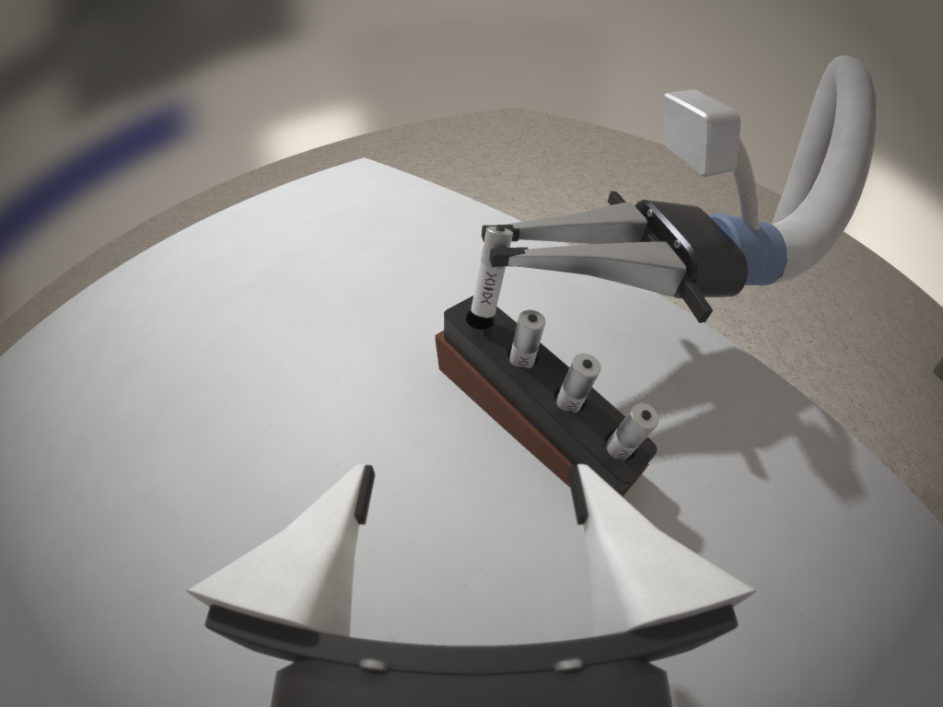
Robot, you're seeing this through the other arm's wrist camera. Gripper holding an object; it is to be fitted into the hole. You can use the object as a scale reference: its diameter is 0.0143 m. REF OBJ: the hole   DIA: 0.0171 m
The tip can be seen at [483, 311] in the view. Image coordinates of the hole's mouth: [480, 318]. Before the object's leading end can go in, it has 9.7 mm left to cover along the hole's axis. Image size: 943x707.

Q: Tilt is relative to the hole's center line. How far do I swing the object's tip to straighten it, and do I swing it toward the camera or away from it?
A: 18°, away from the camera

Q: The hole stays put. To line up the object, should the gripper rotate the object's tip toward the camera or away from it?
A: Rotate the tip 18° away from the camera.

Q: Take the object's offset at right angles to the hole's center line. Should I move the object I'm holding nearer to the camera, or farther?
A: I should move it farther.

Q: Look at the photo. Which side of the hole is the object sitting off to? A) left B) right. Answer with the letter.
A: B

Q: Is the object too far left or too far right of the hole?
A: right
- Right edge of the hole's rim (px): [494, 319]
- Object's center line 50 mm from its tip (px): [500, 230]
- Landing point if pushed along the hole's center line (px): [481, 323]
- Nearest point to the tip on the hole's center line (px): [481, 307]
